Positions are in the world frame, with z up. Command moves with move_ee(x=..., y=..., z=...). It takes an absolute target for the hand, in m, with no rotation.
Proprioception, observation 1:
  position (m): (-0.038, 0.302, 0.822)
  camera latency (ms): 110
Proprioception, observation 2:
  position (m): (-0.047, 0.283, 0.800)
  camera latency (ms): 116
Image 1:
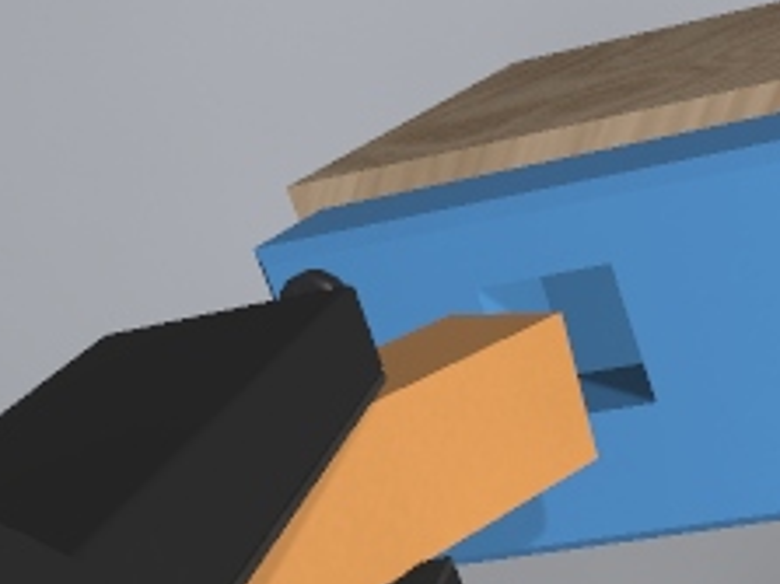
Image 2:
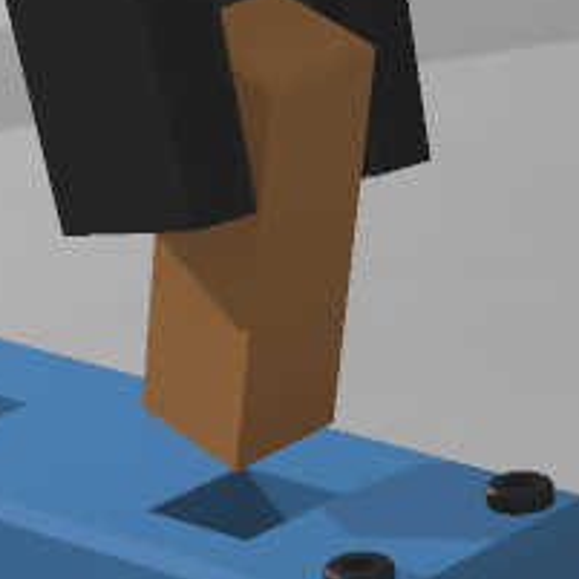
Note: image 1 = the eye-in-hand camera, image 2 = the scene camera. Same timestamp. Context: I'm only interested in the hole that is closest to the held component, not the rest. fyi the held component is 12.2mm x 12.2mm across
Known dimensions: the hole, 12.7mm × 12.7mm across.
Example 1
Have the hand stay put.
move_ee(x=-0.047, y=0.283, z=0.800)
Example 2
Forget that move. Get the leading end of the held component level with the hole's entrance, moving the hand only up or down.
move_ee(x=-0.047, y=0.283, z=0.792)
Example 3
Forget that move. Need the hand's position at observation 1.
(-0.038, 0.302, 0.822)
